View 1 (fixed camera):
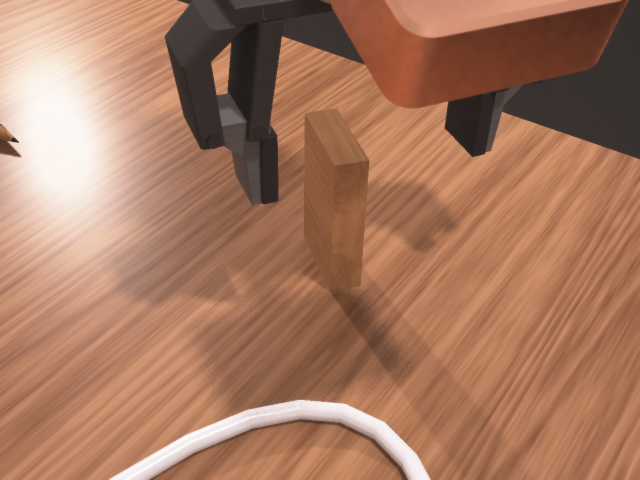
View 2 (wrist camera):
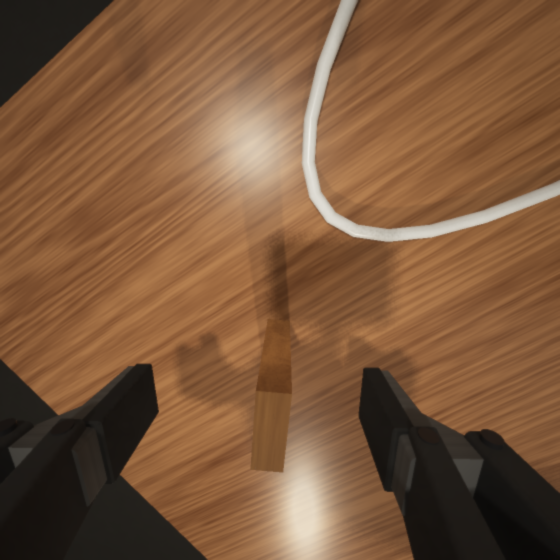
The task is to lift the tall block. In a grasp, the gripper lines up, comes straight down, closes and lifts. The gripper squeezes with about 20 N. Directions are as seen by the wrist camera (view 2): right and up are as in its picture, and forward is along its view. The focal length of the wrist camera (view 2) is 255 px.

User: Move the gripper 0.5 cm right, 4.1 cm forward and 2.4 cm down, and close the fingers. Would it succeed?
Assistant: Yes
